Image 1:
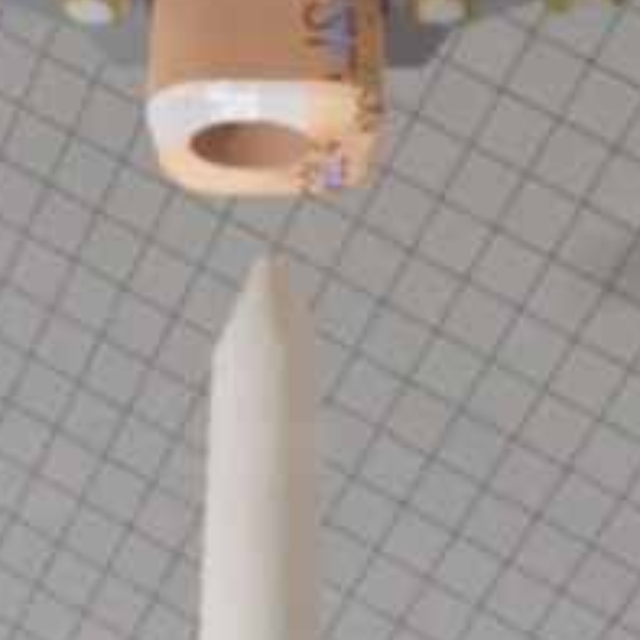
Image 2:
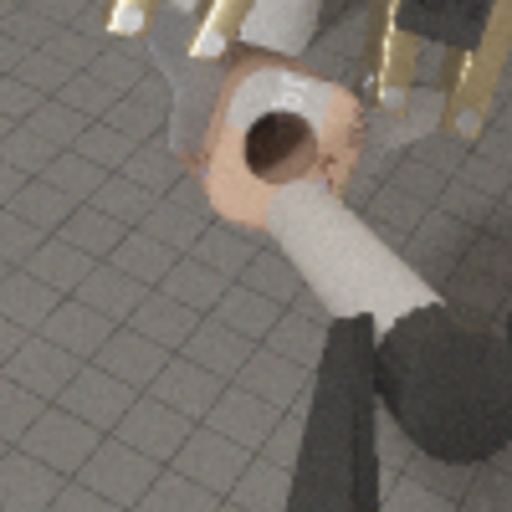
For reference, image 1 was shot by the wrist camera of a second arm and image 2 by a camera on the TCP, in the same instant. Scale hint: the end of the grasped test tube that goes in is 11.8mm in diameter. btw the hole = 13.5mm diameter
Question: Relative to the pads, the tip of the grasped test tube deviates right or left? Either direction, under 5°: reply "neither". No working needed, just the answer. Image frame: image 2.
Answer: left
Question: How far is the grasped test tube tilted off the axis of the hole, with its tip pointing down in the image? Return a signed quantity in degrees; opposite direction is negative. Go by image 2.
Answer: 0
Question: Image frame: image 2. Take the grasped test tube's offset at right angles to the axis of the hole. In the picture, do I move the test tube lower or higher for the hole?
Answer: Move it higher in the picture.
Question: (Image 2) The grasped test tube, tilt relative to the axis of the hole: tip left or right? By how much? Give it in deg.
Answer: 1° right
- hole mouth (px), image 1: (250, 146)
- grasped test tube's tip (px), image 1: (271, 261)
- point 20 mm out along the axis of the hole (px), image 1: (247, 327)
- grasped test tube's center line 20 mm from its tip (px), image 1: (266, 446)
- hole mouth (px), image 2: (280, 147)
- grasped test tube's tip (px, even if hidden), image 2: (291, 203)
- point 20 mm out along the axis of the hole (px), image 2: (302, 168)
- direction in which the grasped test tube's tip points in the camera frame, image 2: [-0.22, -0.08, 0.97]
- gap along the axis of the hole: 10.8 mm
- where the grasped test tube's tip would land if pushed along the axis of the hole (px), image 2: (279, 190)
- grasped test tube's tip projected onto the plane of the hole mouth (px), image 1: (271, 172)
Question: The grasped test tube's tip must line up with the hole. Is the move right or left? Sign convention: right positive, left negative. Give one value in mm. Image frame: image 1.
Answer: -2.4
